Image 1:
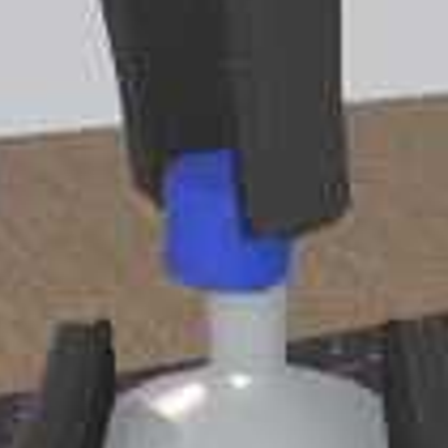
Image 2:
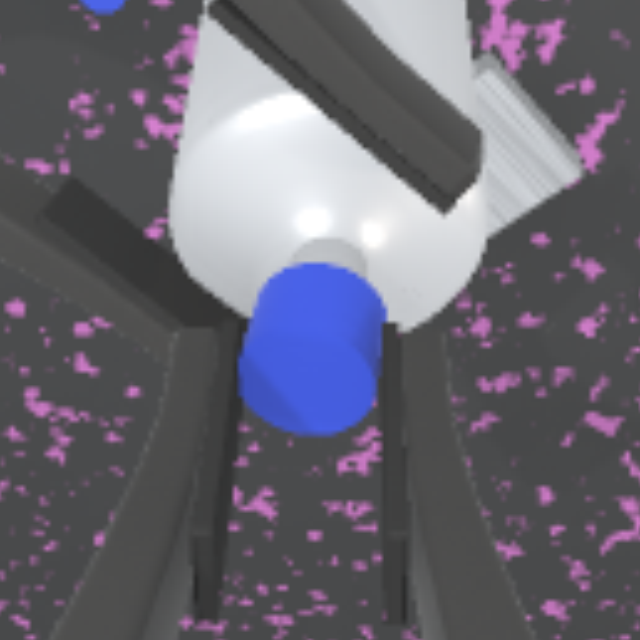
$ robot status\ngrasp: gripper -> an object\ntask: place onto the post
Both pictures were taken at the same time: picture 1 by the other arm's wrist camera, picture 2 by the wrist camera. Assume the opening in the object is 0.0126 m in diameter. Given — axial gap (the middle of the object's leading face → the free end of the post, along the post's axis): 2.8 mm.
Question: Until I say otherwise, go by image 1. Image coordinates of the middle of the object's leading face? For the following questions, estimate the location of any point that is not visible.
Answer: (226, 267)
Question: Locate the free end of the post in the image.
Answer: (246, 281)
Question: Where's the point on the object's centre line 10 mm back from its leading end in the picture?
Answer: (230, 196)
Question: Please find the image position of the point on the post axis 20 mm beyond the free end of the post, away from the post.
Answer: (244, 134)
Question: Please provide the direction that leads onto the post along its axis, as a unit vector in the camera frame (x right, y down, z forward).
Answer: [0.00, 0.94, 0.34]
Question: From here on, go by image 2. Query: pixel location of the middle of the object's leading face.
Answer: (322, 315)
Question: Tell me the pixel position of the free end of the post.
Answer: (326, 323)
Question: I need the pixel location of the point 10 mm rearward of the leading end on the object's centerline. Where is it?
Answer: (309, 366)
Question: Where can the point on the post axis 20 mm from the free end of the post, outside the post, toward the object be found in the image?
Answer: (323, 430)
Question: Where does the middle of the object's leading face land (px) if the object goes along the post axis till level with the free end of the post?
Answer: (322, 301)
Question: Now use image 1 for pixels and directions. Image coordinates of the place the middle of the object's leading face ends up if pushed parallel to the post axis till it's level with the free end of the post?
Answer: (226, 287)
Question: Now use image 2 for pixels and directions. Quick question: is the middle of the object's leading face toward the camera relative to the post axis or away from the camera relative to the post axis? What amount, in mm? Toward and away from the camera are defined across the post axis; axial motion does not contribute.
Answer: 3.6 mm toward
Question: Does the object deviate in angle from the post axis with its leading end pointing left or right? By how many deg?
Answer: 7 deg right
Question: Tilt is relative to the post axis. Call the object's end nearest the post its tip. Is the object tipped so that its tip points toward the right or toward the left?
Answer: Its tip points toward the right.
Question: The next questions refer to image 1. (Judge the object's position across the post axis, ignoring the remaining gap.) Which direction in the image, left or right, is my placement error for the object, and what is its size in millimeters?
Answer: Left, 2.7 mm
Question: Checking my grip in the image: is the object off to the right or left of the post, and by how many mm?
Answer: Left, 2.7 mm
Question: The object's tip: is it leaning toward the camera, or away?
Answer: away
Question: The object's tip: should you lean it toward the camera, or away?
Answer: toward
